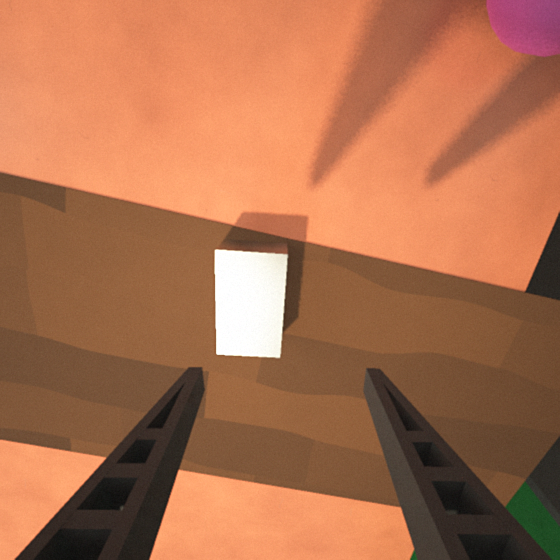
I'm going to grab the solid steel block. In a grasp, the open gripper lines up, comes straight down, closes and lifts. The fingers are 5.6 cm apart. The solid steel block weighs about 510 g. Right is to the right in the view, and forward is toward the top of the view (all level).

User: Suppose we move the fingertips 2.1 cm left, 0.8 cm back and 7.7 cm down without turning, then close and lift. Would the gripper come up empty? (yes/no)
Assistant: no

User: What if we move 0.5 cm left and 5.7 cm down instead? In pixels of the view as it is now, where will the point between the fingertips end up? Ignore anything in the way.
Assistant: (274, 306)

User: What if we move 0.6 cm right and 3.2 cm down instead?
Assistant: (296, 331)

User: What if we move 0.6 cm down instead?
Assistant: (283, 367)

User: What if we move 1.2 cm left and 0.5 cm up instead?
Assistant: (247, 388)

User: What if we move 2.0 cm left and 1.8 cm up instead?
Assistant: (213, 420)

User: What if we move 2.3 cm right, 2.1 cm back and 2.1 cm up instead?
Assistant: (356, 479)

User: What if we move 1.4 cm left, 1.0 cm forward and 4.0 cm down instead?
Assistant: (253, 303)
